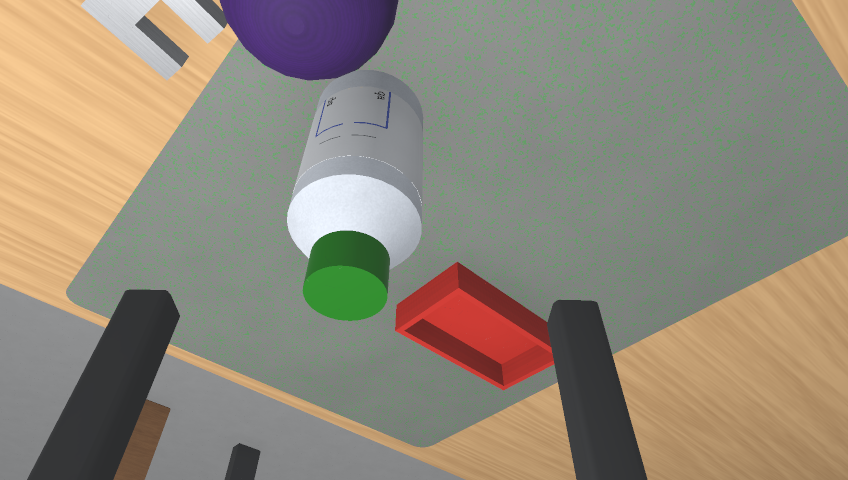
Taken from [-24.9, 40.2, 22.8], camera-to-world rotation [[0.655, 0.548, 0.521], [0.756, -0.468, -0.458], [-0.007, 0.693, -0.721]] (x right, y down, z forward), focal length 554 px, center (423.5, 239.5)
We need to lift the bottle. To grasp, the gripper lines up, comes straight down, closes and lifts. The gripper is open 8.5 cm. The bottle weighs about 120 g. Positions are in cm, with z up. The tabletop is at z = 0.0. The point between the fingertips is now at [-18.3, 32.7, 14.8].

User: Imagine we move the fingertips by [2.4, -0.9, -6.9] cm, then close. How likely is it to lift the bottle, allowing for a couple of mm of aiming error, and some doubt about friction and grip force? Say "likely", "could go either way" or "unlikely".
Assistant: unlikely

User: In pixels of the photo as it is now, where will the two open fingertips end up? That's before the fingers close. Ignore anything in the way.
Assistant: [289, 192] and [533, 198]

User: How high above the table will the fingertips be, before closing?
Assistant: 7.8 cm

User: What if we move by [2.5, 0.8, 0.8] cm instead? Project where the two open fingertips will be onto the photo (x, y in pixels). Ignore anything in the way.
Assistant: [278, 368] and [639, 376]

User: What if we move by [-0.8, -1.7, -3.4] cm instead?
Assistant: [158, 220] and [464, 228]
